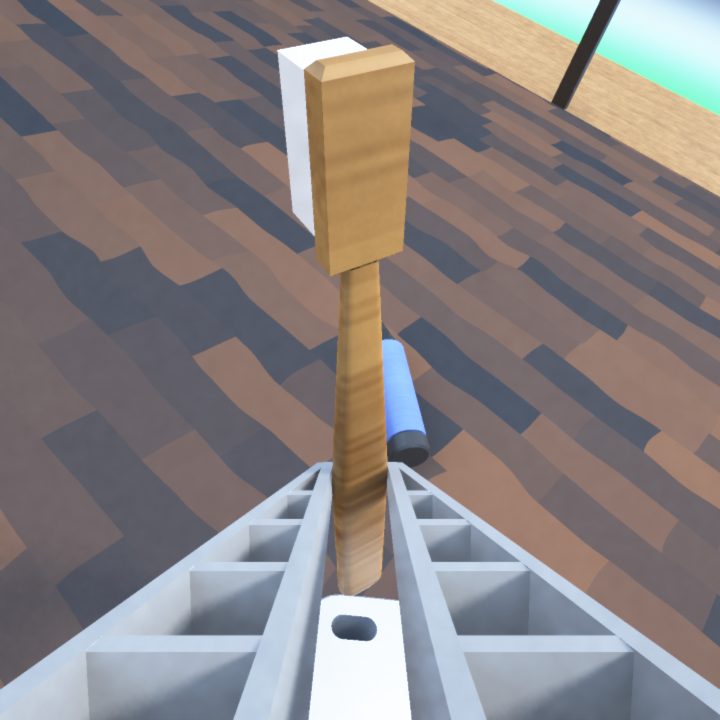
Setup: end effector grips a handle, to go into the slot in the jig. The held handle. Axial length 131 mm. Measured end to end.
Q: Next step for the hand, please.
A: Tilt the handle's back end 14 degrees right, pivoting on its lower end. Twist it 30 degrees clockwise, as seen from its back end. Move the handle 3.1 mm right and 4.0 mm down in the image. Then slide it straight in.
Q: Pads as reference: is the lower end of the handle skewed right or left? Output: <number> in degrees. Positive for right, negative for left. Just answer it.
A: 0
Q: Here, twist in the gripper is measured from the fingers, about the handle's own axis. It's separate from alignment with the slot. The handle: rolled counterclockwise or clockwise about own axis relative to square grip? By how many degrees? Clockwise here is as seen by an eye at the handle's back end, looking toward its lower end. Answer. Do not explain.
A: 30 degrees counterclockwise
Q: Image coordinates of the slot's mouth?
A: [354, 627]
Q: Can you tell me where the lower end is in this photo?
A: [359, 585]
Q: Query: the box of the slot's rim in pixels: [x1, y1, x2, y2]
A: [331, 614, 377, 641]
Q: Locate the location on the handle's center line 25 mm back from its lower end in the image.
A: [359, 540]
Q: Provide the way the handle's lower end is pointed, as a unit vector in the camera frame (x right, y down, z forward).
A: [0.00, 0.69, 0.72]
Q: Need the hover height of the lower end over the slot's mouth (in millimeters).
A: 19.0
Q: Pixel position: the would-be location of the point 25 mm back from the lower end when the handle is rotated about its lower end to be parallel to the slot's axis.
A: [385, 541]
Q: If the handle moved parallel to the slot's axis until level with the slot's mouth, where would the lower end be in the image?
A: [343, 612]
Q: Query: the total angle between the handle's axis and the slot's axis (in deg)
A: 14
